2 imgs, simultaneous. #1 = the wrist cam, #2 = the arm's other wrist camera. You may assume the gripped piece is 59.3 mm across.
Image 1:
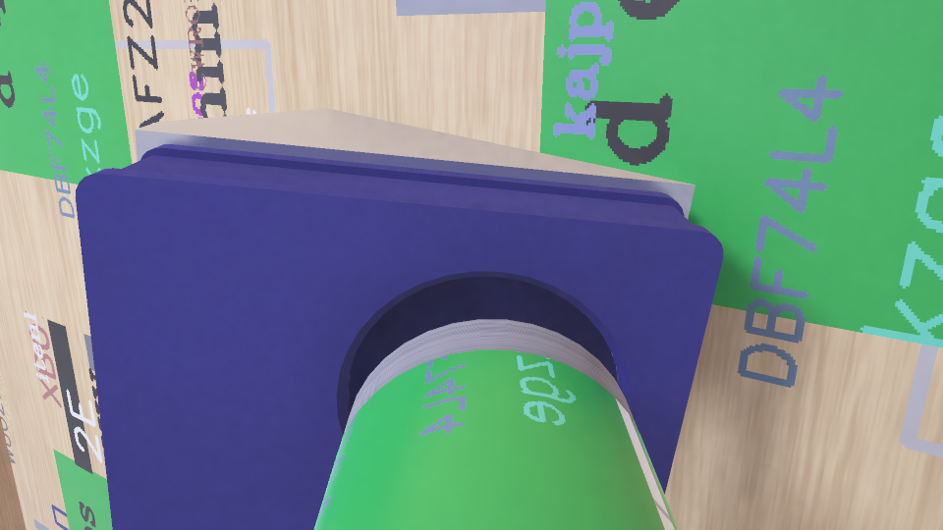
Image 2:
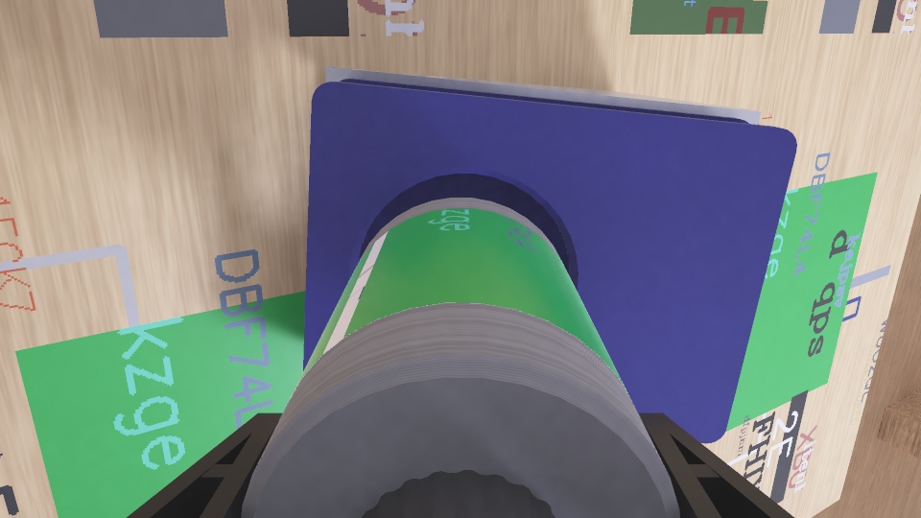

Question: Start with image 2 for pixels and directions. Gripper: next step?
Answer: It's lined up and straight, so slide it straight in.
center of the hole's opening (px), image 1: [483, 408]
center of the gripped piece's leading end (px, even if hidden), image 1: [489, 443]
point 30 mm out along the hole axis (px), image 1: [486, 495]
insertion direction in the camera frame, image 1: [0.00, -0.35, 0.94]
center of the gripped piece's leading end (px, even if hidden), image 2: [460, 301]
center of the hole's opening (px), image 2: [463, 281]
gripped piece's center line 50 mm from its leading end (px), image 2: [460, 390]
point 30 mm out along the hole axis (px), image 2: [464, 320]
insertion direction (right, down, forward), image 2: [0.00, -0.30, 0.96]
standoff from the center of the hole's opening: 14.6 mm
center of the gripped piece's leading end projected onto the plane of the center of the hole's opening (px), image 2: [460, 284]
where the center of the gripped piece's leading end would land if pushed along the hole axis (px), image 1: [487, 405]
